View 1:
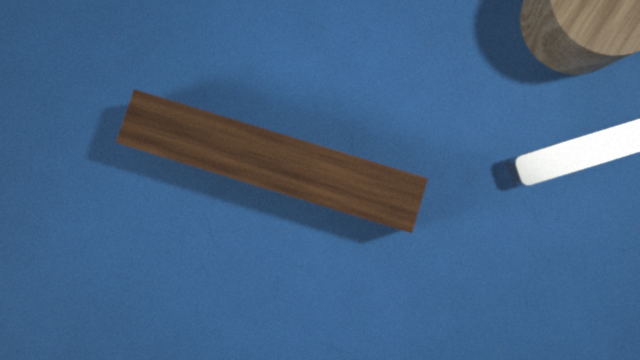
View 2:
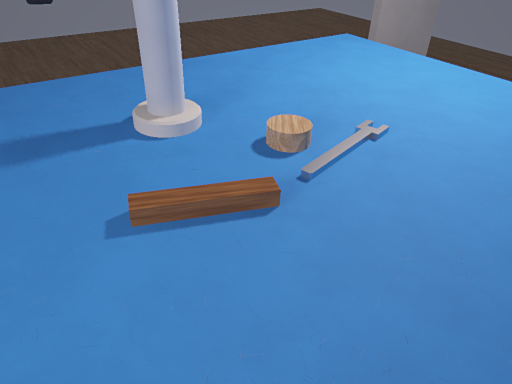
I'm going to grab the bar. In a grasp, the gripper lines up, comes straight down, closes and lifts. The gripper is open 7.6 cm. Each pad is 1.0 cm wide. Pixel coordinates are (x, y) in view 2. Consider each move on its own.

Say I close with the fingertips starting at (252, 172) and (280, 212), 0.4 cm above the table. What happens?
It's held firmly, and lifts cleanly.

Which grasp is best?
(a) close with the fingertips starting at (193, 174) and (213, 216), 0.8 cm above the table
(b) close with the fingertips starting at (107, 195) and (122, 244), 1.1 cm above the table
(a)

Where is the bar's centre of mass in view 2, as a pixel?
(206, 200)

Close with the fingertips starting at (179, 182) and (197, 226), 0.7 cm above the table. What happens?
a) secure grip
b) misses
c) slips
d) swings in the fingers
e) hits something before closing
a

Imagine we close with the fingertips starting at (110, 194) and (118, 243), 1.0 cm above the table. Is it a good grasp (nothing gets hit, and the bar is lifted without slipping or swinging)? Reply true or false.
false

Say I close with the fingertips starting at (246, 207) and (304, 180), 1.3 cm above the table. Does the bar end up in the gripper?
No

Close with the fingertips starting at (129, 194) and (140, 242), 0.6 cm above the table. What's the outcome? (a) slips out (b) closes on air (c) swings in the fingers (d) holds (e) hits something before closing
d

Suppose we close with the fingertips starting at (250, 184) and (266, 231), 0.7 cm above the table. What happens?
It's held firmly, and lifts cleanly.

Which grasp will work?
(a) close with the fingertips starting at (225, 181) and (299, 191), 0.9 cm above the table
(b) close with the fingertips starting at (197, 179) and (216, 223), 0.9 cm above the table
(b)
